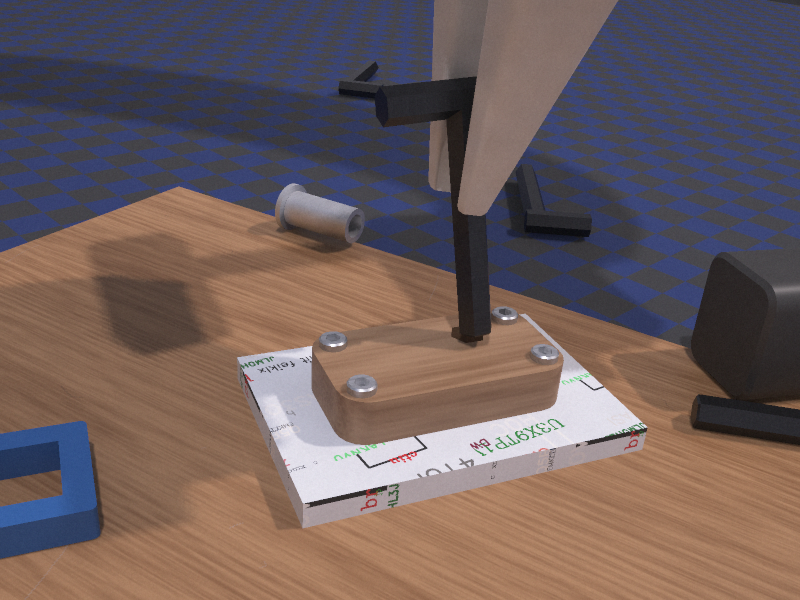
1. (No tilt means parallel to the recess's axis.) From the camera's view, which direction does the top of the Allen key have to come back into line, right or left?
Right
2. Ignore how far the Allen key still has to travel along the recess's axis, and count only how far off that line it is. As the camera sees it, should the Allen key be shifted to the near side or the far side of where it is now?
the far side
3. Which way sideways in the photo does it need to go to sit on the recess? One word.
left
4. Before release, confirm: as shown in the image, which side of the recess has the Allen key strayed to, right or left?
Right
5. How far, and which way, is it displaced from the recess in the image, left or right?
2.0 mm right
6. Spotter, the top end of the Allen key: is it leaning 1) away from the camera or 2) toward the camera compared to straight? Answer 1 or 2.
1
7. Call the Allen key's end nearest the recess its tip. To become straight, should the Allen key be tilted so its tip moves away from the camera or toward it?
It should be tilted so its tip moves away from the camera.
